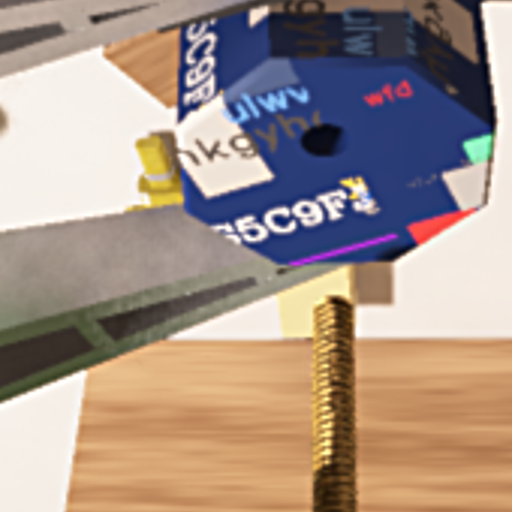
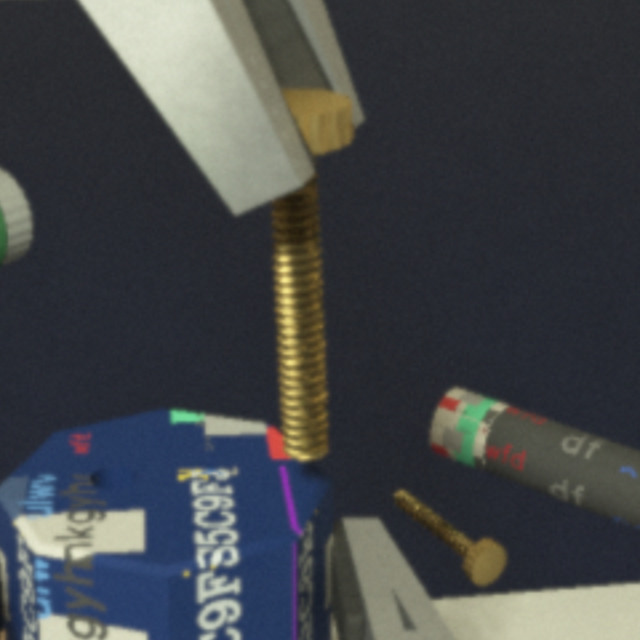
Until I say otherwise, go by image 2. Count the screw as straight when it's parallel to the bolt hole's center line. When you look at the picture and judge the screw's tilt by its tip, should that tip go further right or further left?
The tip should go further left.

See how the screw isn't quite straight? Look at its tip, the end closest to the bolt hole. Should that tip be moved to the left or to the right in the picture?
Left

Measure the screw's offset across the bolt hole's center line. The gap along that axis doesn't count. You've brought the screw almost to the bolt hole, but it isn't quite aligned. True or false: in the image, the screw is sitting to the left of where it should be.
False

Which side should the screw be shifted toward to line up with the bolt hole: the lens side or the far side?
the far side
